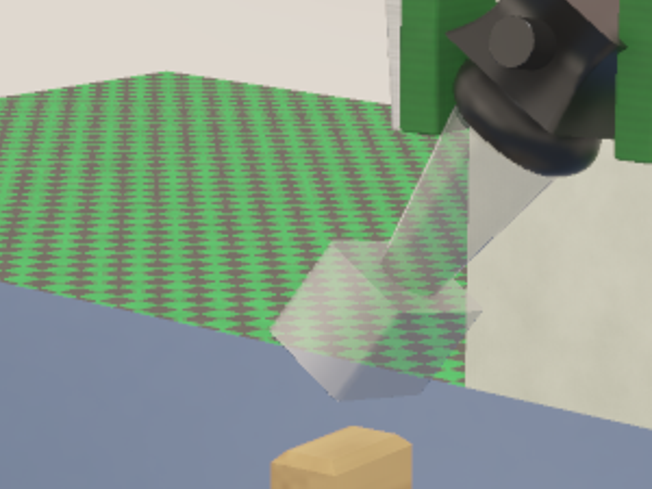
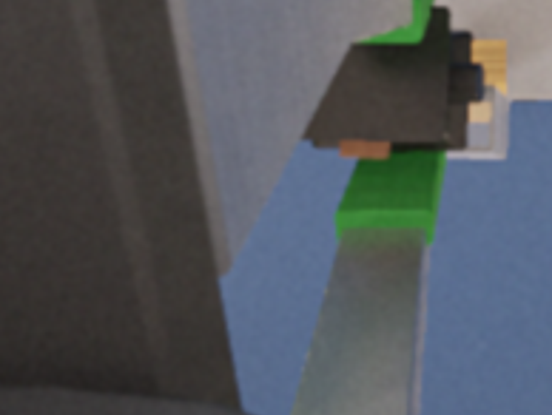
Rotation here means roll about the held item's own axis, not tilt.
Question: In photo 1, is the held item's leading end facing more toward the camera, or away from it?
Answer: Away
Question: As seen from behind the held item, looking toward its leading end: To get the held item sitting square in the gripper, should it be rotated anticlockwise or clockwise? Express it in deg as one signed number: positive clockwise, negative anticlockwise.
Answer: 4
